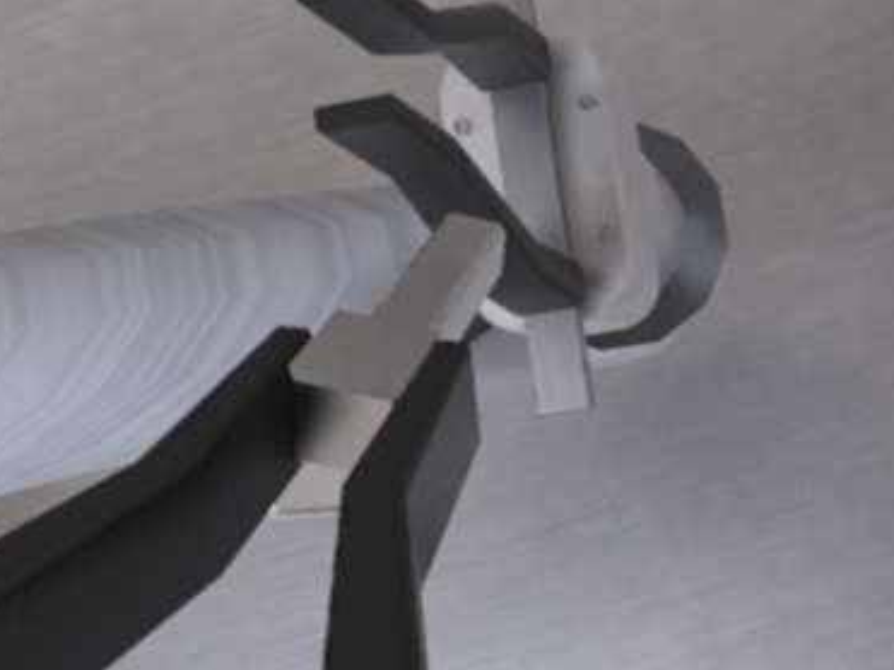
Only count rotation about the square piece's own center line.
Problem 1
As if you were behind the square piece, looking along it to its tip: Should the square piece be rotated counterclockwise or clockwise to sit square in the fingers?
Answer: counterclockwise
